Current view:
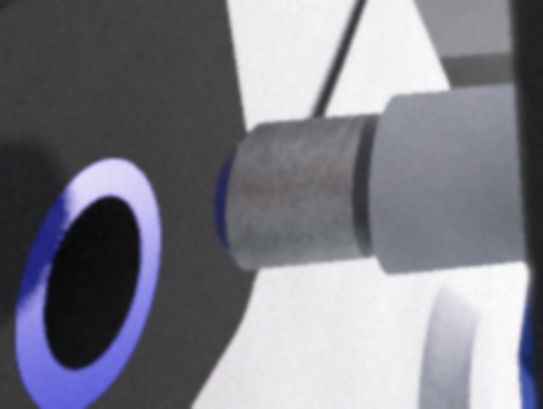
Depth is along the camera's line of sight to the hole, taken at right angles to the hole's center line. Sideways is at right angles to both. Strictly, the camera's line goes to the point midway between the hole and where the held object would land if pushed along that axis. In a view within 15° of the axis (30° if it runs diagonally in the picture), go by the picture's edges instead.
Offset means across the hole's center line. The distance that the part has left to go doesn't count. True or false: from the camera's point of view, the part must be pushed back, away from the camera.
False
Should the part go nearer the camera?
Yes
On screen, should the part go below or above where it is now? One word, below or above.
below
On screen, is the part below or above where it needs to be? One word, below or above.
above
